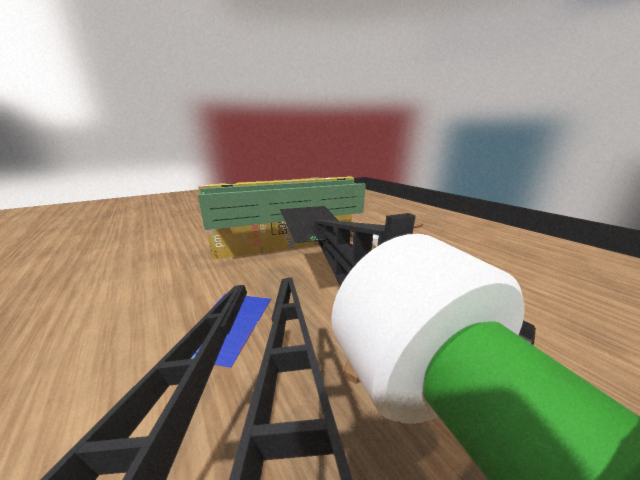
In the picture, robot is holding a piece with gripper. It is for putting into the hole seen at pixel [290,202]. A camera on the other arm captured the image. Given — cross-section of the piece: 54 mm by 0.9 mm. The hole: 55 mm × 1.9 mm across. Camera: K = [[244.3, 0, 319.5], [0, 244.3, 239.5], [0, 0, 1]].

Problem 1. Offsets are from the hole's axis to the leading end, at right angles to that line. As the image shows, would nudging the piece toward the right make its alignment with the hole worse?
Yes
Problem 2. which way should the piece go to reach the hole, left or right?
left
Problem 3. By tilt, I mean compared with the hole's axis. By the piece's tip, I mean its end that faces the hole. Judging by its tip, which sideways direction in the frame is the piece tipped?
Right
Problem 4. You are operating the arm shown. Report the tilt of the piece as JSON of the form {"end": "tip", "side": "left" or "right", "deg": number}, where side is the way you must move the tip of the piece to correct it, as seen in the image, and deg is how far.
{"end": "tip", "side": "left", "deg": 3}
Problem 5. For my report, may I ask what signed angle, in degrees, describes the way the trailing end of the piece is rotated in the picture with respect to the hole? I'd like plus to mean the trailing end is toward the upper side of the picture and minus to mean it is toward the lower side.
-3°
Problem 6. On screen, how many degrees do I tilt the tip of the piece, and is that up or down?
3°, down
